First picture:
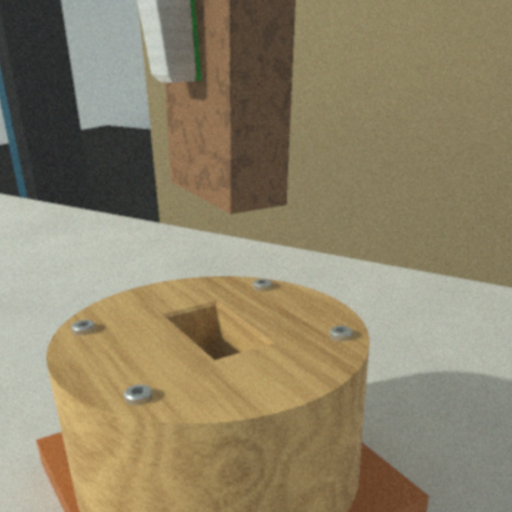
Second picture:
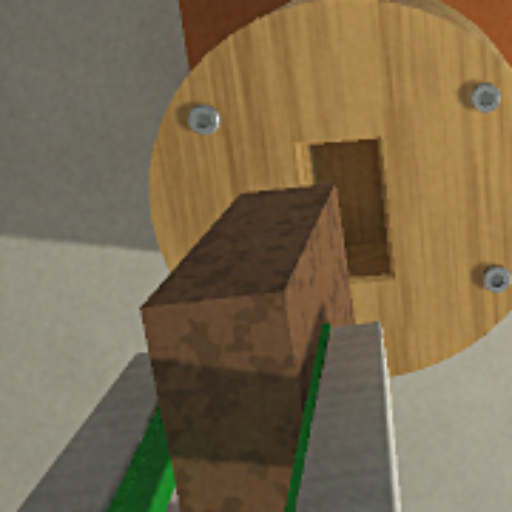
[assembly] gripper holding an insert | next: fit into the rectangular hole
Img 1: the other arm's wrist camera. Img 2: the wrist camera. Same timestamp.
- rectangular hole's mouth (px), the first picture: (215, 327)
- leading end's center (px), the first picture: (226, 193)
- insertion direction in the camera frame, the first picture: [0.00, 0.87, 0.50]
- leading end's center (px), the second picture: (301, 276)
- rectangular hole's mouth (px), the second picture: (346, 212)
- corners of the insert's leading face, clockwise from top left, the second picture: (240, 193), (335, 182), (359, 355), (269, 365)
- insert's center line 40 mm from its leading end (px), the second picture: (239, 415)
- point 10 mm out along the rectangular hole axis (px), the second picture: (341, 230)
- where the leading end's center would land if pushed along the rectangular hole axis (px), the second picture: (328, 199)
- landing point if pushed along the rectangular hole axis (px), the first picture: (232, 329)
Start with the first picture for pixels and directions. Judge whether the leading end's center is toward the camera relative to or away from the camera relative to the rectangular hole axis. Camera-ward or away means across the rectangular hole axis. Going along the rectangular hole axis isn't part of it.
toward
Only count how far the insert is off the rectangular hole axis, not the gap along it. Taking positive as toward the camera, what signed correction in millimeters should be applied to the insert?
-1.6 mm
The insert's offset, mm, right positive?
4.6 mm
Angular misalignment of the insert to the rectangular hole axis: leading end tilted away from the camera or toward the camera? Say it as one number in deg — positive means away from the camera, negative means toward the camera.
+1.8
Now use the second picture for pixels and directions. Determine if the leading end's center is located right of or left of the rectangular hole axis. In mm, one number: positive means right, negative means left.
-4.5
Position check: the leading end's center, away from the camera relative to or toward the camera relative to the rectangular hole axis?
toward
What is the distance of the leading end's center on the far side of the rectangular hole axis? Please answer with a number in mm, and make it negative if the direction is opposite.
-1.9
